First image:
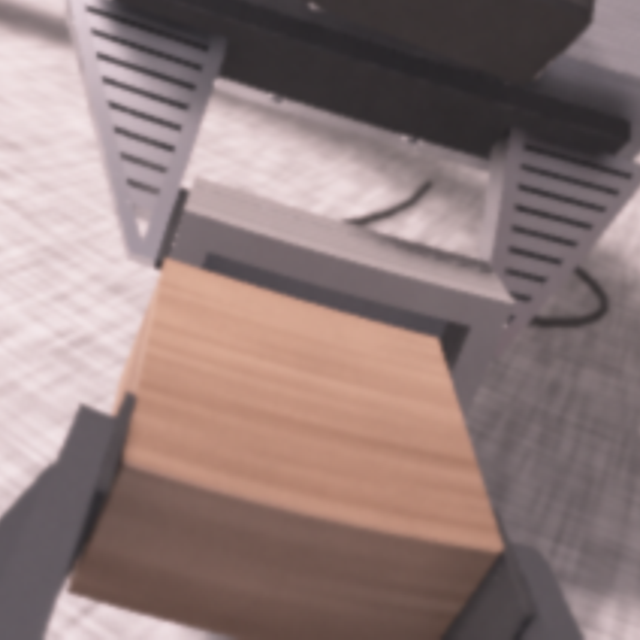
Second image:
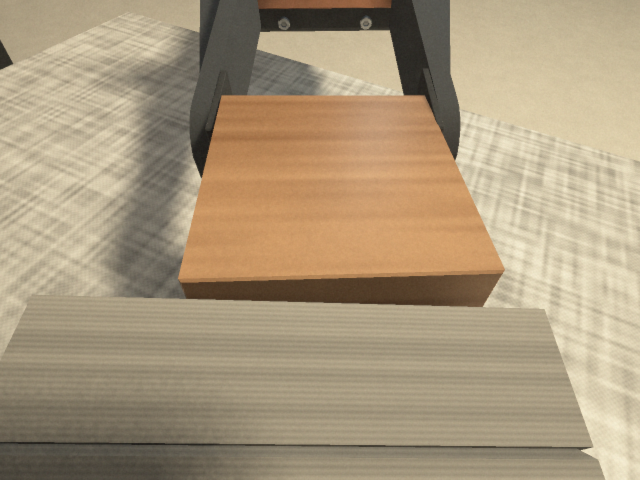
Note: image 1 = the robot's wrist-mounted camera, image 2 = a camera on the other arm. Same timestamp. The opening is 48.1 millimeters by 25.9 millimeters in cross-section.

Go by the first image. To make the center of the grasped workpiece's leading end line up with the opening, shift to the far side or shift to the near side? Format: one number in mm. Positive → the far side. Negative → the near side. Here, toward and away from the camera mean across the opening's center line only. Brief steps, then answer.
The first image: leading end at (277, 361), opening at (317, 356)
The second image: leading end at (340, 321), opening at (296, 356)
Let g be the gap along the axis, d the offset away from the first image's camera, and s the offset to the right in the first image
s ≈ -6.7 mm
In the first image it looks 0.1 mm out along the axis: 0.43 g + 0.9 d + 0.04 s = 0.1
In the second image it looks 5.8 mm out along the axis: 0.95 g - 0.3 d + 0.12 s = 5.8
Solving: g = 6.2 mm, d = -2.5 mm
Answer: 2.5
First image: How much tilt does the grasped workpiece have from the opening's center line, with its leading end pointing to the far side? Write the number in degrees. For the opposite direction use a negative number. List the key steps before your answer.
If it were straight, the grasped workpiece would be seen about 26° from end-on
It's seen about 33° from end-on
Its rear end leans 33 - 26 = 7° to the far side, so its leading end points to the near side
Answer: -7
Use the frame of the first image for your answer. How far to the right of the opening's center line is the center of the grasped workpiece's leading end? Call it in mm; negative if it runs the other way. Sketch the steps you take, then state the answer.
Leading end at (277, 361), opening at (317, 356)
Gap along the axis ≈ 6.1 mm
Pushed straight in, it lands at (277, 346)
Its miss has a component of 38.9 px left
Scale that way ≈ 5.79 px/mm
Offset = 38.9 / 5.79 = 6.7 mm
Answer: -6.7
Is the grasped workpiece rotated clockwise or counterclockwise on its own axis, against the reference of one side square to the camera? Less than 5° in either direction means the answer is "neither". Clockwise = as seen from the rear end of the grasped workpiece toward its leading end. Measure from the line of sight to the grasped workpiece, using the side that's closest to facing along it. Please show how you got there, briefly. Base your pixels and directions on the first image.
Across its leading end, its midline runs from (142, 318) to (407, 395)
Square to the camera, that would run from (136, 362) to (419, 353)
So it's rolled about 22° clockwise
Answer: clockwise
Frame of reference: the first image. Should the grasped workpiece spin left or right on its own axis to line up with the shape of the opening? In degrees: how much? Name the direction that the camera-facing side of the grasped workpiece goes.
left, 2°
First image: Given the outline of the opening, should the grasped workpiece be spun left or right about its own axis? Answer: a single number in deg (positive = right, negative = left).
-2
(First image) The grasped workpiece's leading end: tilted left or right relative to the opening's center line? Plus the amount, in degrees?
0°
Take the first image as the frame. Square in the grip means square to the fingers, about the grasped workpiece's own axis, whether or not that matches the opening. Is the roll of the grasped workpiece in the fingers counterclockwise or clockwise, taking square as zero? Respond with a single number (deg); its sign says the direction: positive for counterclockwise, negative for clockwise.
2
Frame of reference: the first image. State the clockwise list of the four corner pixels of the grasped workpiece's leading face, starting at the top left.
(166, 256), (437, 337), (378, 449), (120, 375)
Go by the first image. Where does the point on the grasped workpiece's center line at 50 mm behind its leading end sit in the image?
(282, 568)
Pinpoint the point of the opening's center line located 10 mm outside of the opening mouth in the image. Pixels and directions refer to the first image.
(319, 381)
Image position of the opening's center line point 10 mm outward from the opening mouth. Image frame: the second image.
(298, 299)
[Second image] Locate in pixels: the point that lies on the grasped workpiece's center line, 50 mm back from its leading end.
(323, 147)
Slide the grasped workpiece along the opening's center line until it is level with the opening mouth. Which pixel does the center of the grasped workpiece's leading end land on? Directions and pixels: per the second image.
(341, 357)
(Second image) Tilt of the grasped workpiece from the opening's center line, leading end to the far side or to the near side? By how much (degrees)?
near side, 7°
